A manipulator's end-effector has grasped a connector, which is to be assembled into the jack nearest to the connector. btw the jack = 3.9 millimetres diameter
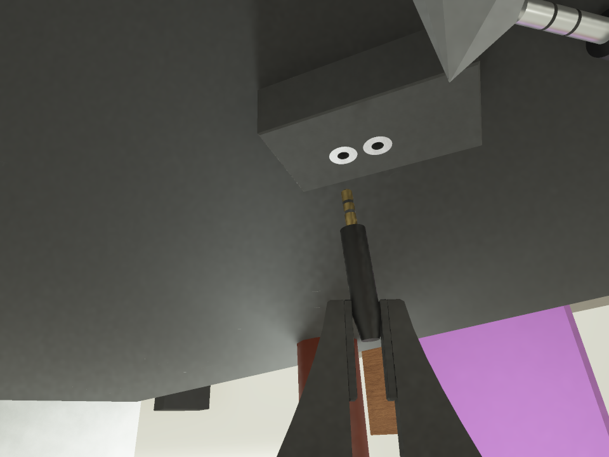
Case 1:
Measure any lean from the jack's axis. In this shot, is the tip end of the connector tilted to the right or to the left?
It's tilted to the left.

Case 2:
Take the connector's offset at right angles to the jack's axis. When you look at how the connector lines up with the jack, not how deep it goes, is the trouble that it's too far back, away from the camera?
Yes

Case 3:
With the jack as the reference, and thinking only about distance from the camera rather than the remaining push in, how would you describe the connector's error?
Further from the camera than the target

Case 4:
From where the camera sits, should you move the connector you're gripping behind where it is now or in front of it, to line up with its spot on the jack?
In front

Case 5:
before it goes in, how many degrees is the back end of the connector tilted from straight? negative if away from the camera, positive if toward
-2°

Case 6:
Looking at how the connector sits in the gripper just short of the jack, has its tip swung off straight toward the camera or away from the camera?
Its tip has swung 2° toward the camera.

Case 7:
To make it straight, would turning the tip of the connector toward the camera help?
No
